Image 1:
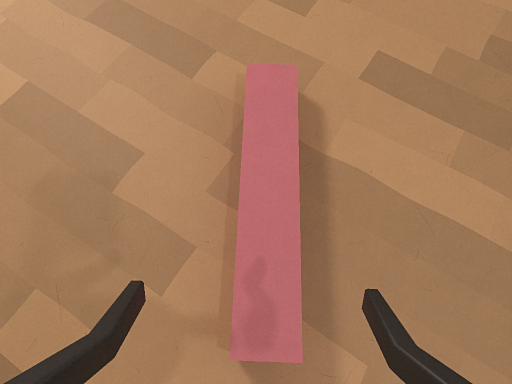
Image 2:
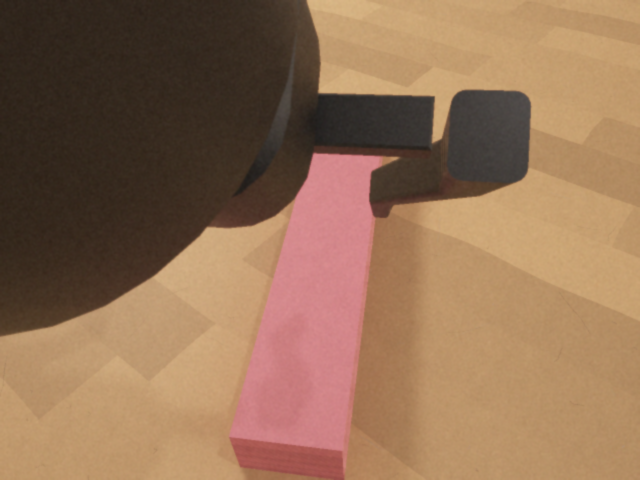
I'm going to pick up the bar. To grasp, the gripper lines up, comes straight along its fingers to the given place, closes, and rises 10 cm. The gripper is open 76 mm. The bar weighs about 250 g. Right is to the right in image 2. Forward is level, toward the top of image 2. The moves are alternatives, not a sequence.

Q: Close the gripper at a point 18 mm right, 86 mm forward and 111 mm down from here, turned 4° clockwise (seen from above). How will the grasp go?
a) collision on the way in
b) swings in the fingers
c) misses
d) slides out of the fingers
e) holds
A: e

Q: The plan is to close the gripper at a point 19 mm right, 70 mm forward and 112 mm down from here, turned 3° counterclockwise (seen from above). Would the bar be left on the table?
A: No

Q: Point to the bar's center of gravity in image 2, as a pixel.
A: (328, 253)

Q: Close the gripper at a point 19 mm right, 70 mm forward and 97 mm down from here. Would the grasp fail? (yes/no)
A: no

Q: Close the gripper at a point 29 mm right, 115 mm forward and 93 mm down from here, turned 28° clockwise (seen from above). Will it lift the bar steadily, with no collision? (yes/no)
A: no

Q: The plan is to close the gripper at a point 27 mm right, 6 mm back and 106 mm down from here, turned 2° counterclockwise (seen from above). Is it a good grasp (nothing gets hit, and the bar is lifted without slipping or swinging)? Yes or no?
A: No

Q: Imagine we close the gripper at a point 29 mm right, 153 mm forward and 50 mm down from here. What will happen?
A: The fingers miss it, and close on air.

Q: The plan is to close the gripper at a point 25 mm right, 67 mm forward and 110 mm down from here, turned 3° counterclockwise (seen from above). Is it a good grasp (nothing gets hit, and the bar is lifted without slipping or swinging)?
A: Yes.

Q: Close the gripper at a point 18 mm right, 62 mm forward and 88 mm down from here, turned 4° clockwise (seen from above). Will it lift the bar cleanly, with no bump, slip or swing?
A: No.

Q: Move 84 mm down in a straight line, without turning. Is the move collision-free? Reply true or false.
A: true
